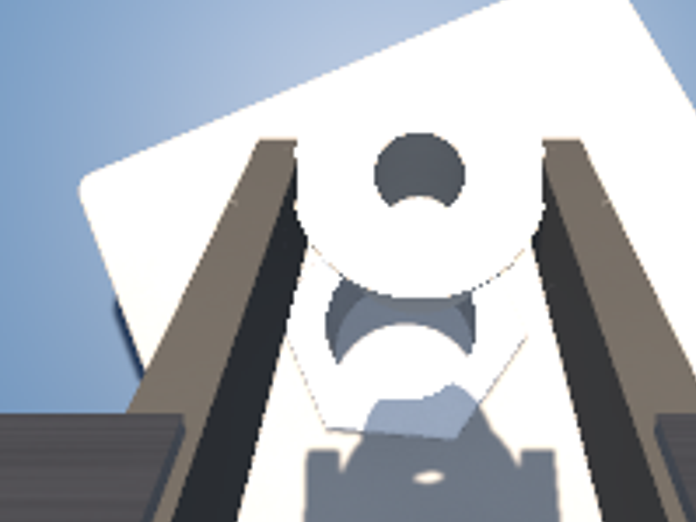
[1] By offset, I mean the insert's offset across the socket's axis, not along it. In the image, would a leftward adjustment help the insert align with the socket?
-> Yes
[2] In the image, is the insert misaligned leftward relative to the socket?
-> No
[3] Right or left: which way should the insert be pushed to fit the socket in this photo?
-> It should be pushed to the left.
